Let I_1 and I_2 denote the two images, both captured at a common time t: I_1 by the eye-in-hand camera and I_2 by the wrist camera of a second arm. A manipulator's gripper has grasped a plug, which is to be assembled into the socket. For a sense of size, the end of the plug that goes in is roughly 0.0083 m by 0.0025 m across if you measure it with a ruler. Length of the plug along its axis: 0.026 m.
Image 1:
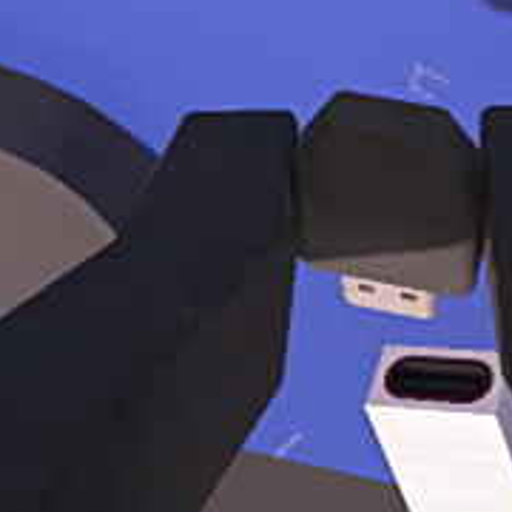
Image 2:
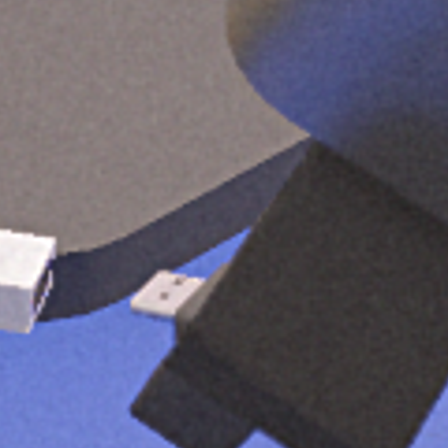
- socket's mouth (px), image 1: (438, 379)
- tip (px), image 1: (391, 299)
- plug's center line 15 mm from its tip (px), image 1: (389, 201)
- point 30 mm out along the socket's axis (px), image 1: (345, 141)
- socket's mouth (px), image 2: (41, 286)
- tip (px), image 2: (146, 292)
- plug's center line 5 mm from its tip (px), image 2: (185, 301)
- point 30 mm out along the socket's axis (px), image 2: (301, 329)
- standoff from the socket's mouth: 12.1 mm
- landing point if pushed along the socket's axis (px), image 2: (43, 275)
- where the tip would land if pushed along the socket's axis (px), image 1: (427, 389)
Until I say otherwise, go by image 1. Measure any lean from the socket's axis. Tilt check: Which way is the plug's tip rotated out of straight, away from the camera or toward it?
The tip is rotated 15° away from the camera.
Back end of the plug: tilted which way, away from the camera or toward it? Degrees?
Toward the camera, 15°
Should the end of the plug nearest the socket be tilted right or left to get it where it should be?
right
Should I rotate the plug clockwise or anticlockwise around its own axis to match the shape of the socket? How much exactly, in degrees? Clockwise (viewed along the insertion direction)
2 deg clockwise
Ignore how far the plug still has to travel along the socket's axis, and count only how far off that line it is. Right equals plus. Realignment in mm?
1.2 mm
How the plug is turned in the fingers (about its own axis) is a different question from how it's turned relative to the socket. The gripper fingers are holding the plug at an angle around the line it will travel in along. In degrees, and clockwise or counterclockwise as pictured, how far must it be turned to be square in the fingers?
13 degrees, counterclockwise
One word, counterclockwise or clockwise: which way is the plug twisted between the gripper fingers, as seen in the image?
clockwise
